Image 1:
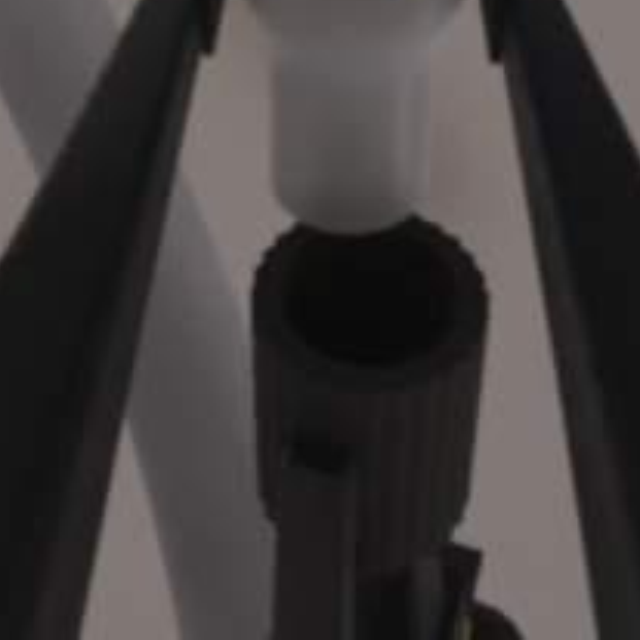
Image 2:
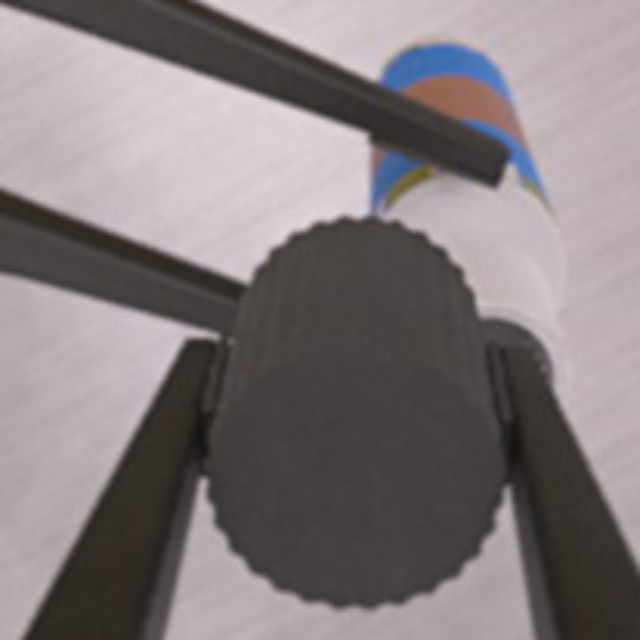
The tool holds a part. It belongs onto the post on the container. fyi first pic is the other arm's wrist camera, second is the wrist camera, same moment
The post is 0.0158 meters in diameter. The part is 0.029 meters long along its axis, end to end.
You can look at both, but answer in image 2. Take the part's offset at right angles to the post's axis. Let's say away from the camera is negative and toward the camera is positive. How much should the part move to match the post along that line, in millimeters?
-7.0 mm
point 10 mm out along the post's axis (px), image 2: (492, 429)
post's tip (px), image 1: (348, 175)
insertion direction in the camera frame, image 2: [0.09, -0.40, 0.91]
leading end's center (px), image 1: (369, 293)
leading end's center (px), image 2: (357, 328)
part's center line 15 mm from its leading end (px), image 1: (365, 393)
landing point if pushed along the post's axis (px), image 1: (369, 279)
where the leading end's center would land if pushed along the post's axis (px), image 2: (358, 320)
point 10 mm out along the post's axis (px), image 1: (346, 244)
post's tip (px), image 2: (484, 380)
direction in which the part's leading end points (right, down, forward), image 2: [0.09, -0.40, 0.91]
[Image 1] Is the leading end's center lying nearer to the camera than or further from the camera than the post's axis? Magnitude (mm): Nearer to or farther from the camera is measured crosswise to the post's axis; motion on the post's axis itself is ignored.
13.1 mm nearer
